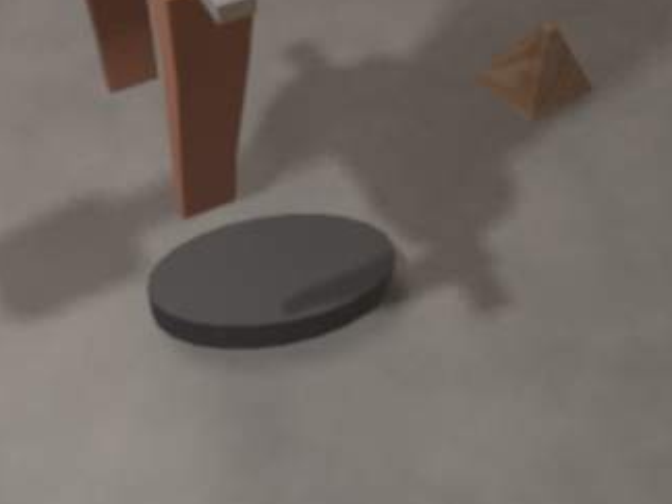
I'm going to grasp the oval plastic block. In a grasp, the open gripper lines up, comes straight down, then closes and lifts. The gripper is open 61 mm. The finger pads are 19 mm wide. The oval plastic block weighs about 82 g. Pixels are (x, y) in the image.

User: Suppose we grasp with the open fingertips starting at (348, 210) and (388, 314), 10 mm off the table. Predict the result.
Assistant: It's held firmly, and lifts cleanly.
